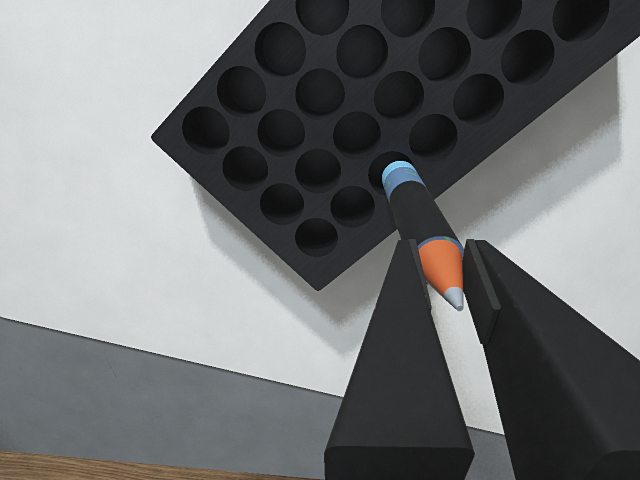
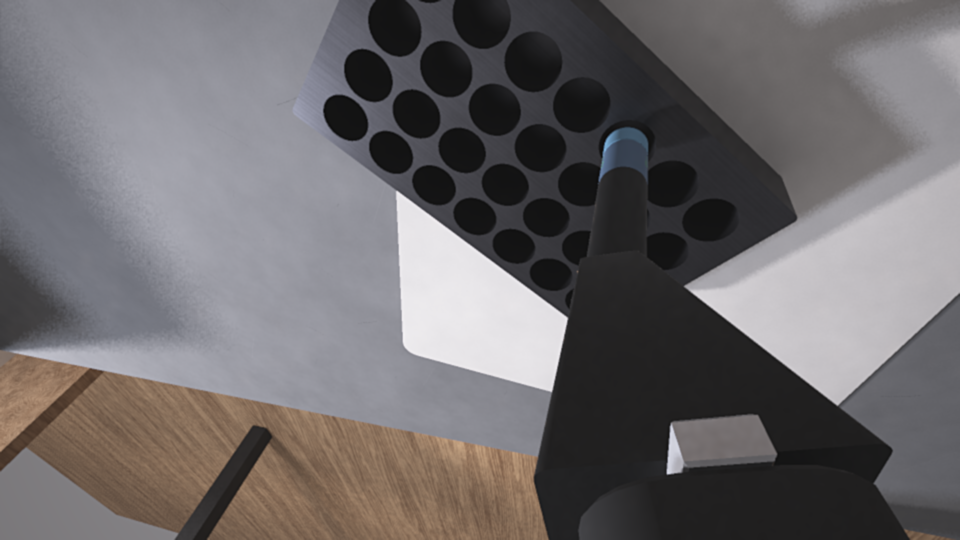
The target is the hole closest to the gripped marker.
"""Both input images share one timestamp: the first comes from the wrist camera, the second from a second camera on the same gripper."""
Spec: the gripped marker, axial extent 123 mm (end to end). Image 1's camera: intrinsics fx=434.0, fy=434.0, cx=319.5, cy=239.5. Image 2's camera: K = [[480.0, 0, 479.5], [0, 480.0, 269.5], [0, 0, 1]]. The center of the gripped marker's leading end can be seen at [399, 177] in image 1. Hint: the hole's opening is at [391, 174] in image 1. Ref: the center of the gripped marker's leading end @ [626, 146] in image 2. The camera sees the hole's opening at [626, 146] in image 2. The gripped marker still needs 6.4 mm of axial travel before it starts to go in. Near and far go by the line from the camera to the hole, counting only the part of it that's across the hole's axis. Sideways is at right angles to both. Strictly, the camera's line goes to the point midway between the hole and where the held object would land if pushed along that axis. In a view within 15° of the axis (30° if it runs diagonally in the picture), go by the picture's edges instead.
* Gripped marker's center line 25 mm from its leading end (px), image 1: [406, 192]
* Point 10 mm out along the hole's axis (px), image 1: [393, 179]
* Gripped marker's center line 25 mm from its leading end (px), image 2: [623, 174]
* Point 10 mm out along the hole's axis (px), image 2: [626, 157]
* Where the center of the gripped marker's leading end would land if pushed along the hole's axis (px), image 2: [626, 139]
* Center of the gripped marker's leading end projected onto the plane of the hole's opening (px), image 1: [397, 173]
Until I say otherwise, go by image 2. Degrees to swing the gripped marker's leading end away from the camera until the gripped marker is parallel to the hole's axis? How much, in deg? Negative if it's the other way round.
0
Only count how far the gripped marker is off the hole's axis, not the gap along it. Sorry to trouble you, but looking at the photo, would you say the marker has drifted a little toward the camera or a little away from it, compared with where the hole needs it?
toward
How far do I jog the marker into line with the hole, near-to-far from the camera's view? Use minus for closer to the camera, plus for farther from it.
+3 mm
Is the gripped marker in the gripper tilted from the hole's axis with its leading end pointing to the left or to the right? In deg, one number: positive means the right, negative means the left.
0
